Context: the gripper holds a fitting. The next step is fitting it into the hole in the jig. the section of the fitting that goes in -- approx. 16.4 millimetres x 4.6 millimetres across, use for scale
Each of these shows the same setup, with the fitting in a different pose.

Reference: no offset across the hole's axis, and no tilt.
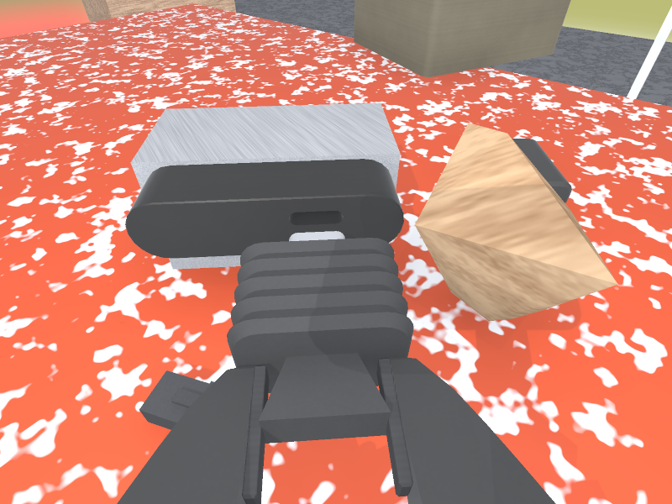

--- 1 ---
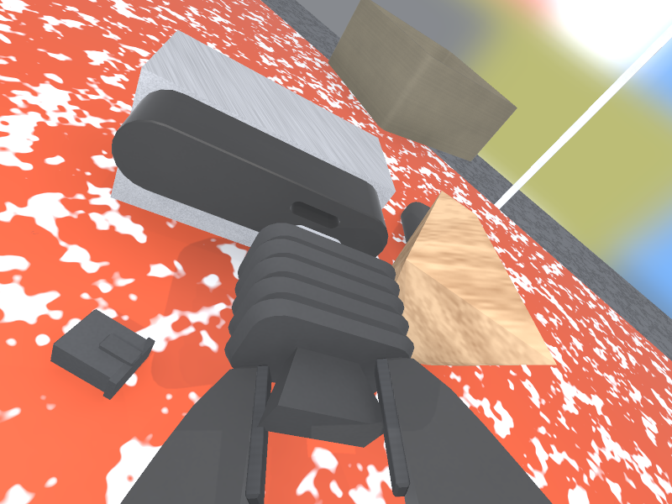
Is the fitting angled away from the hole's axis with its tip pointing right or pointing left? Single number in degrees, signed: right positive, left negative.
+0.2
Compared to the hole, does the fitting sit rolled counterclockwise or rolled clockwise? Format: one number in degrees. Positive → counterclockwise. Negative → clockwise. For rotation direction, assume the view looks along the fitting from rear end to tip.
0.0
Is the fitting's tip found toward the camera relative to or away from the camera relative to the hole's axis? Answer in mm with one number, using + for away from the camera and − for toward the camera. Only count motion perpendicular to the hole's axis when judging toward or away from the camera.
0.0
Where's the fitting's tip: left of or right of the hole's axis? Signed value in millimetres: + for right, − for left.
0.0
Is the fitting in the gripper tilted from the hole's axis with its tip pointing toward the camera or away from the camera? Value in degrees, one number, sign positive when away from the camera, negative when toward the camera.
-0.3
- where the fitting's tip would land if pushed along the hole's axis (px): [315, 215]

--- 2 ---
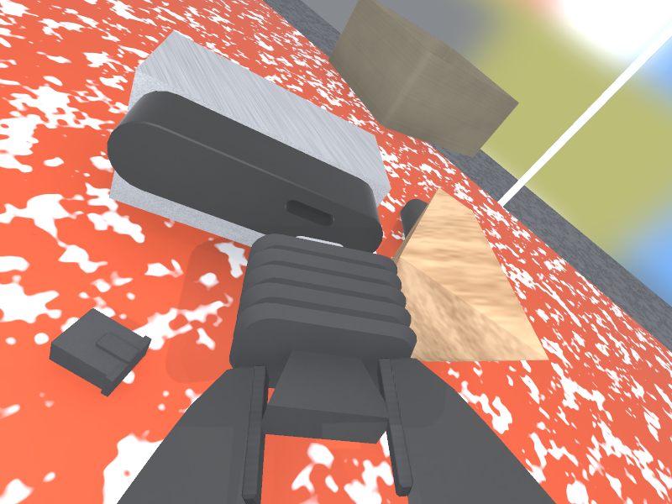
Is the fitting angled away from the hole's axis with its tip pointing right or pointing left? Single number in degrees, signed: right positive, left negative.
+0.4
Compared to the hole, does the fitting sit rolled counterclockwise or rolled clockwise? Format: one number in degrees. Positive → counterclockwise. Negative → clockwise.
+12.0
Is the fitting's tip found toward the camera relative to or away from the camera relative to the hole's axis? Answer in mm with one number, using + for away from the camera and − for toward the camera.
+2.8
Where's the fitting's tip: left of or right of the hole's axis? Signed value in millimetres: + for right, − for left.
+2.3
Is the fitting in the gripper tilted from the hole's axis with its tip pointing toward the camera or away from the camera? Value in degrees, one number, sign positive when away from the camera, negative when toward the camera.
+4.1
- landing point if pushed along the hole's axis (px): [317, 220]

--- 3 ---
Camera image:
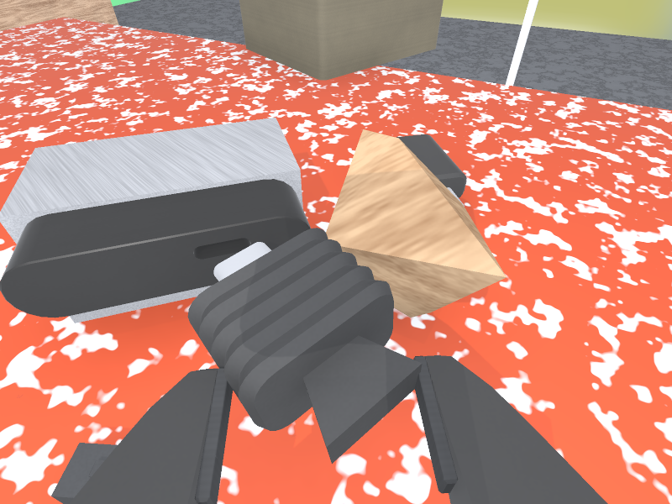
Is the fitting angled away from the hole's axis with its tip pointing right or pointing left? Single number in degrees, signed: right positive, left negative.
-21.2
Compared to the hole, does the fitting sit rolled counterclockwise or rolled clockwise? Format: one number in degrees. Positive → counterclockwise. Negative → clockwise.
+6.1
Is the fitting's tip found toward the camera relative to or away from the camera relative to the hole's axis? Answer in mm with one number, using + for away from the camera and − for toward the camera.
-4.2
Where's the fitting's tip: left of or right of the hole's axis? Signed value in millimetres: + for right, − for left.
+4.2
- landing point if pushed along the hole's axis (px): [235, 235]

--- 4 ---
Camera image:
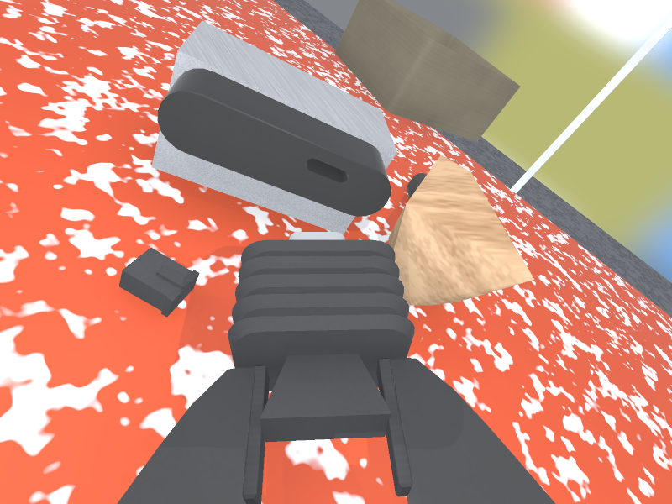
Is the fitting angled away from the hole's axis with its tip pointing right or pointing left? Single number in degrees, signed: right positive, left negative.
0.0
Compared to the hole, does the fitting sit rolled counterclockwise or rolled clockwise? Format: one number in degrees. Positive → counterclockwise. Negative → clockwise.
+23.9
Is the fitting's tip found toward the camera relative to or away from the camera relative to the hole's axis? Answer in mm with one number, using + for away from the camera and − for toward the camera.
-0.4
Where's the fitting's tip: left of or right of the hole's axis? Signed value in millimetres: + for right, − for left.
-4.8
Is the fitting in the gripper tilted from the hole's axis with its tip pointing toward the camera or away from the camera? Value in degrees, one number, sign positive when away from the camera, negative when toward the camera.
0.0
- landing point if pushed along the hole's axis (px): [314, 170]

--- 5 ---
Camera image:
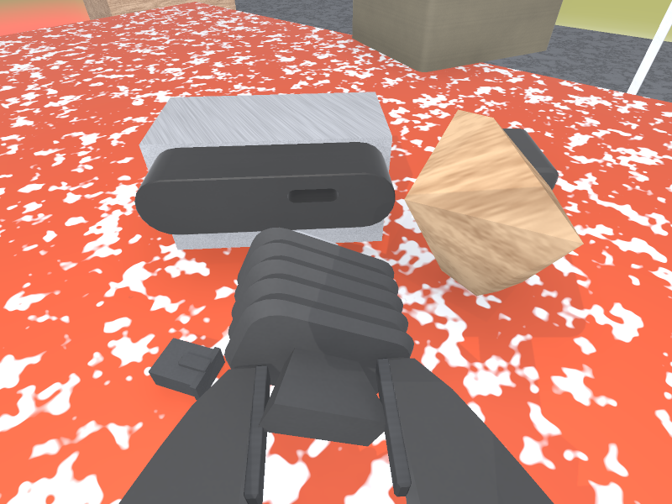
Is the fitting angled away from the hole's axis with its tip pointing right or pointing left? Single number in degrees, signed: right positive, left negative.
-0.7
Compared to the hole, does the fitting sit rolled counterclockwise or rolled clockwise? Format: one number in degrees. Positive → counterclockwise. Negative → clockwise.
-26.0
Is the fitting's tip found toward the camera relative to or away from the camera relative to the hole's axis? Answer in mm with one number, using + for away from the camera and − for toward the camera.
+2.3
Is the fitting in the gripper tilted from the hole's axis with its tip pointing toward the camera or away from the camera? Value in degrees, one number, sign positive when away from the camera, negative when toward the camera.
+2.4
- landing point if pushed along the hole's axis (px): [313, 201]

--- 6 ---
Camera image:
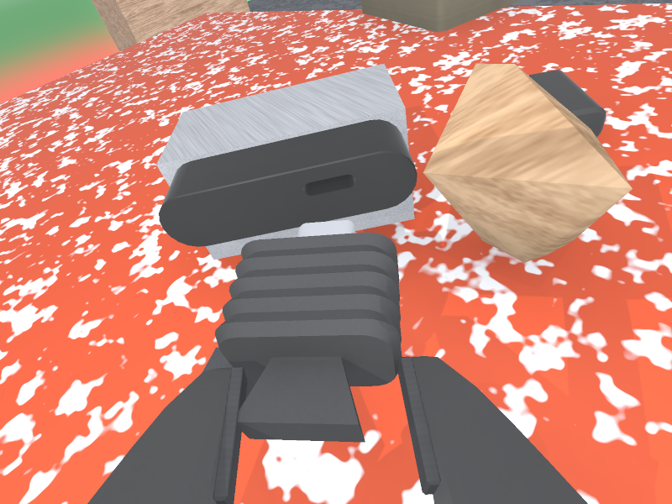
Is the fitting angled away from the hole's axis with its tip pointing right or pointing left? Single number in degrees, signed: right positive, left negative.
+8.8
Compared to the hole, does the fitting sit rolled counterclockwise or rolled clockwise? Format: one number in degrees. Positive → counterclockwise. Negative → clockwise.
-1.7
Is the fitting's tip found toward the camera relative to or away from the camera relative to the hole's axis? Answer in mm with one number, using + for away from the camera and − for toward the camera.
+0.9
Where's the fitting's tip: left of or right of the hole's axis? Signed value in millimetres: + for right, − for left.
-1.9
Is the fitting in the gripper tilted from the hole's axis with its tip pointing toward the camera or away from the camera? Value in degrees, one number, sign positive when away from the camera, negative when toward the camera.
-4.1
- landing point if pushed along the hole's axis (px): [323, 188]

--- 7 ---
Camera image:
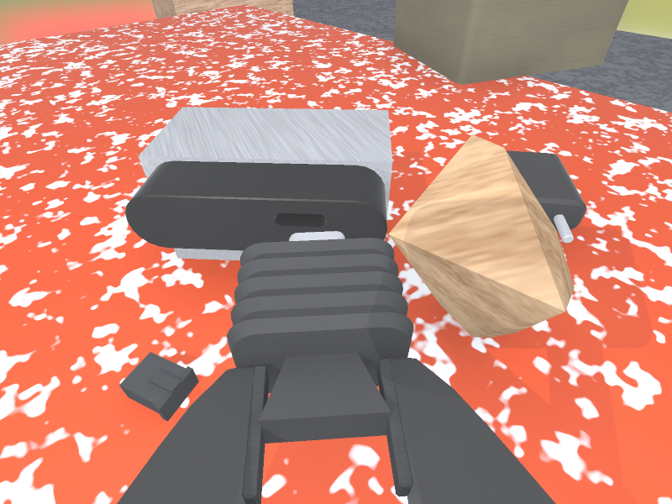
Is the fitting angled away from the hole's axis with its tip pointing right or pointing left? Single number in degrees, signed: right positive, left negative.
-7.3
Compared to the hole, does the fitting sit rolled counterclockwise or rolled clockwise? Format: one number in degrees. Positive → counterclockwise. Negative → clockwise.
-0.5
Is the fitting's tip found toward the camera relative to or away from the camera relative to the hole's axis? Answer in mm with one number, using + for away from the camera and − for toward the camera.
-3.9
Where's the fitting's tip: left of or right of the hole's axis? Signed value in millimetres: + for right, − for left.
+6.1
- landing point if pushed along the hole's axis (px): [320, 214]
